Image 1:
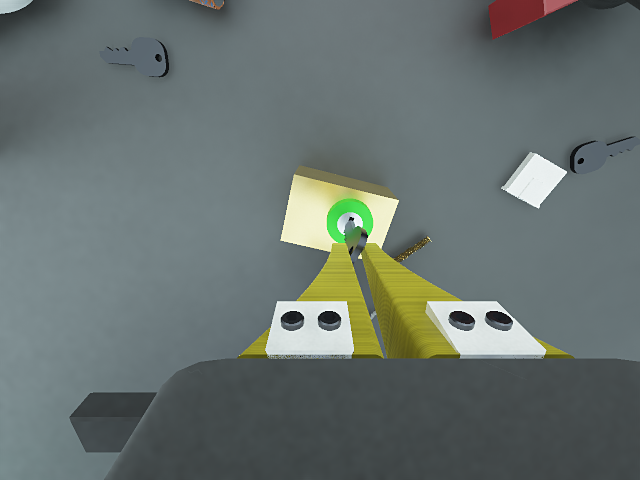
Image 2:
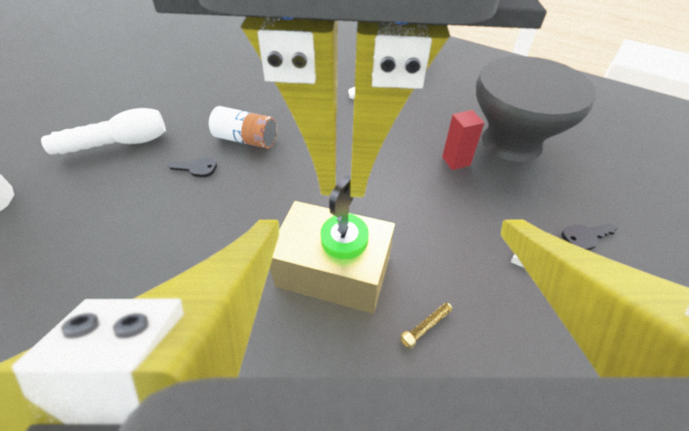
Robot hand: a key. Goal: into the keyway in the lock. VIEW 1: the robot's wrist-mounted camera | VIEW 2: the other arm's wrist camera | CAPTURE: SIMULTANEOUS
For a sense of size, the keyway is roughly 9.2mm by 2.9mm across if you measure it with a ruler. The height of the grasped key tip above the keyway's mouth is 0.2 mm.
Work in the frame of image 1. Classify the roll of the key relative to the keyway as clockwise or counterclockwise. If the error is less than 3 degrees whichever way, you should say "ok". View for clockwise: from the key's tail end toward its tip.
Clockwise
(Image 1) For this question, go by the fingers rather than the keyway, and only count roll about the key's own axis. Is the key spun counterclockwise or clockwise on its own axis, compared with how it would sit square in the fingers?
Clockwise
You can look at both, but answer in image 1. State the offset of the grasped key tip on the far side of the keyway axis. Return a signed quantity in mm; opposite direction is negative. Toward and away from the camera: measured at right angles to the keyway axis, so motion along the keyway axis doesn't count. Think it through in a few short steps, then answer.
Image 1: tip at (347, 225), keyway at (349, 224)
Image 2: tip at (342, 232), keyway at (344, 232)
Let g be the gap along the axis, d the offset away from image 1's camera, and s the offset to the right in image 1
s ≈ -1.3 mm
In image 1 it looks 0.3 mm out along the axis: 0.36 g + 0.93 d + 0.01 s = 0.3
In image 2 it looks -0.3 mm out along the axis: 0.62 g - 0.78 d + 0.12 s = -0.3
Solving: g = 0.1 mm, d = 0.3 mm
So: 0.3
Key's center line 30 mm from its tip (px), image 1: (353, 246)
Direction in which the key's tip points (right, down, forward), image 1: [0.01, -0.40, 0.92]
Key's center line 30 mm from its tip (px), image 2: (342, 195)
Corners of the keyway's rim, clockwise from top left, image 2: (344, 225), (349, 226), (344, 238), (339, 237)
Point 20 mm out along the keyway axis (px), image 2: (344, 208)
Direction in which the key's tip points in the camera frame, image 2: [-0.01, 0.65, 0.76]
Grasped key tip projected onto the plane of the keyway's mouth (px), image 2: (342, 232)
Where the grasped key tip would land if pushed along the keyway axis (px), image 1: (347, 225)
